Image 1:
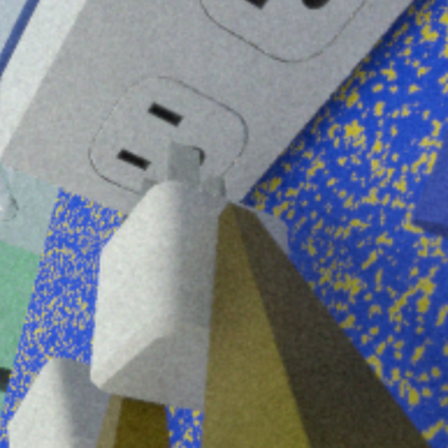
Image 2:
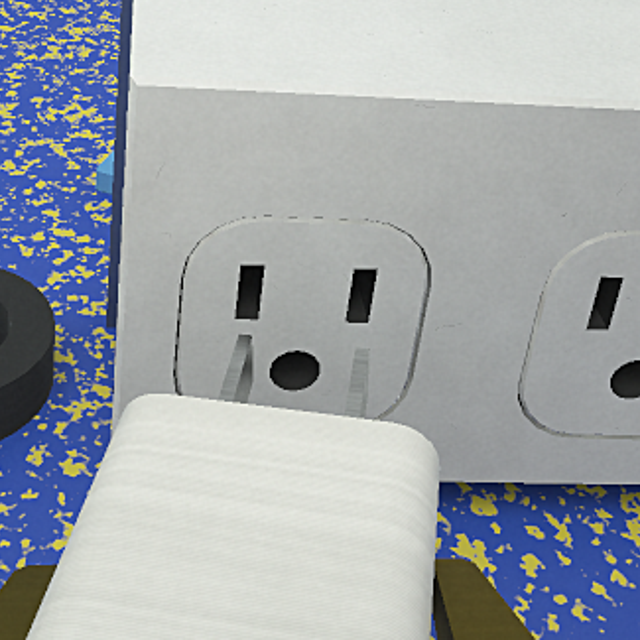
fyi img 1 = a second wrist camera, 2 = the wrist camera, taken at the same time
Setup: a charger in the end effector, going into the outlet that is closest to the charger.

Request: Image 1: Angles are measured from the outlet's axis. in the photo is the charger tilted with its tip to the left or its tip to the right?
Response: right
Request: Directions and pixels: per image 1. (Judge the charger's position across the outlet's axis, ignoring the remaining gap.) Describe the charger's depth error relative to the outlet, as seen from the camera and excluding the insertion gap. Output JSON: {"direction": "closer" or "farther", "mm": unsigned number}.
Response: {"direction": "farther", "mm": 3.0}
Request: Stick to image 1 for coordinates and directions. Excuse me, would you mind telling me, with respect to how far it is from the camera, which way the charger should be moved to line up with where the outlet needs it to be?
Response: Nearer the camera
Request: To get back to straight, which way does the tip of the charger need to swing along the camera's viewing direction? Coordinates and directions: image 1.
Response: Away from the camera
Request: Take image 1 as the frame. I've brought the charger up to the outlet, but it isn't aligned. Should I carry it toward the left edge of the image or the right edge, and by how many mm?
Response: The left edge, 3.1 mm
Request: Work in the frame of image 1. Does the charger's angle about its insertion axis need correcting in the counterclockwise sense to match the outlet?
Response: No.
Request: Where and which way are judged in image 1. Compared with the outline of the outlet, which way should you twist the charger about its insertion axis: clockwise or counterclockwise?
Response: Twist it clockwise.
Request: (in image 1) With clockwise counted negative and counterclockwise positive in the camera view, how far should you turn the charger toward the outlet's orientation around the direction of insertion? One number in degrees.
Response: -6.0°
